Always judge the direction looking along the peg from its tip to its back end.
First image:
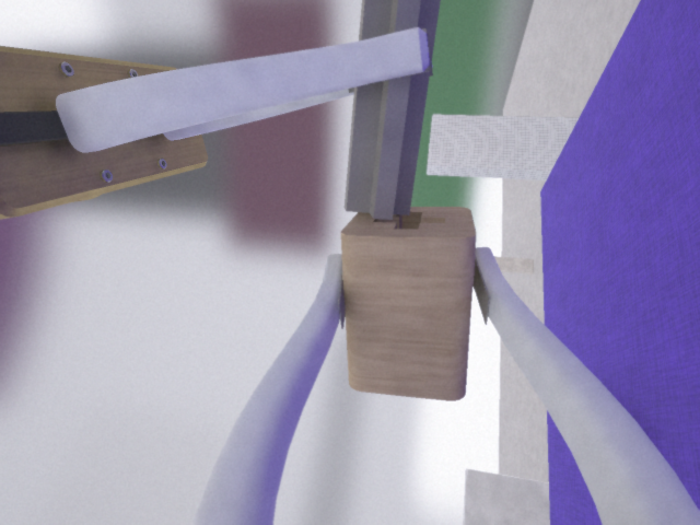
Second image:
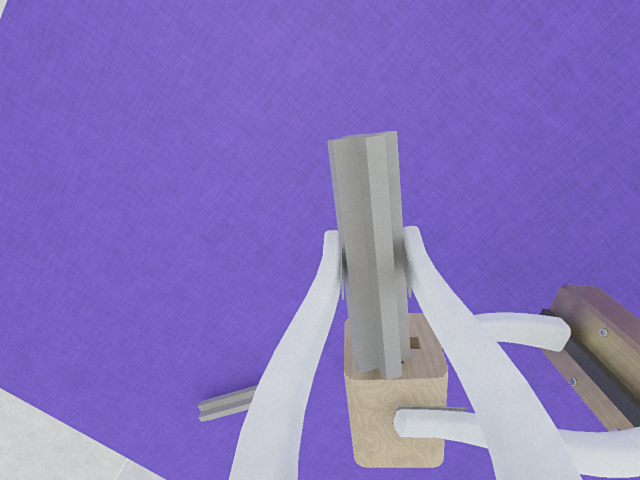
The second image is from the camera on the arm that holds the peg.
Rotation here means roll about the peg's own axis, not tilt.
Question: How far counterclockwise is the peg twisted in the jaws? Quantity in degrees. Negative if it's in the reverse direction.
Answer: -19.8

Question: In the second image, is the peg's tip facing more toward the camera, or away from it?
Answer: Away
